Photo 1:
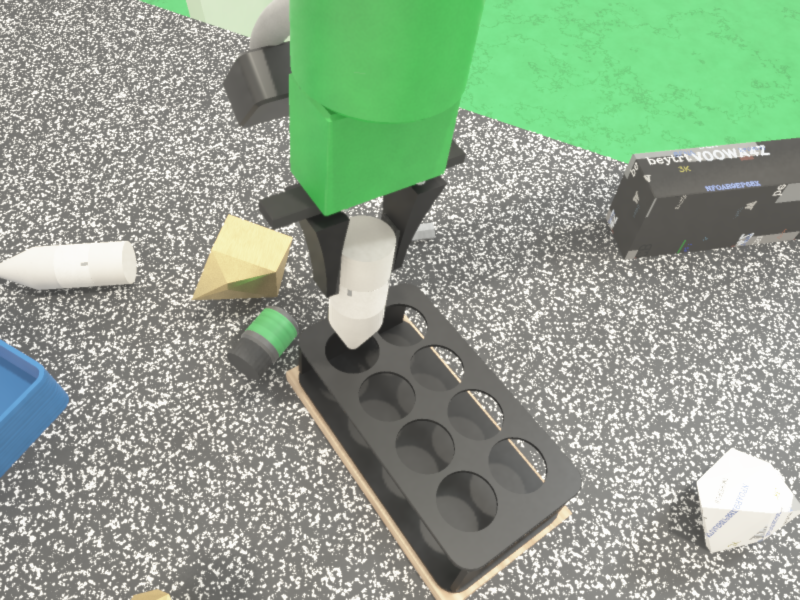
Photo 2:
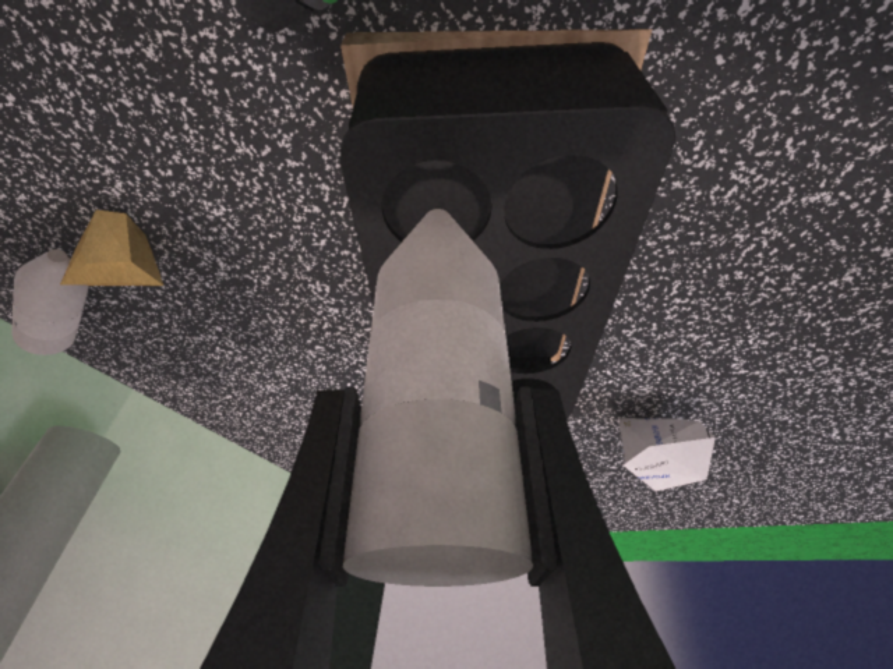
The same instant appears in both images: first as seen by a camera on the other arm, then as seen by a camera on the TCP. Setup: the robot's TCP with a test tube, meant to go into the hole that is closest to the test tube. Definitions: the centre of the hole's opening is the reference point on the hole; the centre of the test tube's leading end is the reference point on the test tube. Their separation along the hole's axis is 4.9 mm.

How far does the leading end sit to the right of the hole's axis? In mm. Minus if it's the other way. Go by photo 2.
0.3
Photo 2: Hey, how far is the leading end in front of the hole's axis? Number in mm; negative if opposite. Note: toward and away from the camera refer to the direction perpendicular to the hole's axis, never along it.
0.8
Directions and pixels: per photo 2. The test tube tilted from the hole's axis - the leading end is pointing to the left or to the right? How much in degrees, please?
0 degrees
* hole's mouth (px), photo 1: [352, 350]
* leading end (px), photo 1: [352, 343]
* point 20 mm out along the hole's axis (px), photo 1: [354, 328]
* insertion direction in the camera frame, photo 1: [-0.12, 0.62, 0.78]
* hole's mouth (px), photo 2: [436, 211]
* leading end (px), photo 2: [437, 220]
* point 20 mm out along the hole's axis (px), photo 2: [436, 262]
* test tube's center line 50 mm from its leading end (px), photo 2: [437, 386]
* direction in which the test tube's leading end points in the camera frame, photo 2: [0.00, -0.78, 0.63]
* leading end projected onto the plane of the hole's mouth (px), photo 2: [437, 208]
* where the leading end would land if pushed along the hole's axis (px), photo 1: [352, 348]
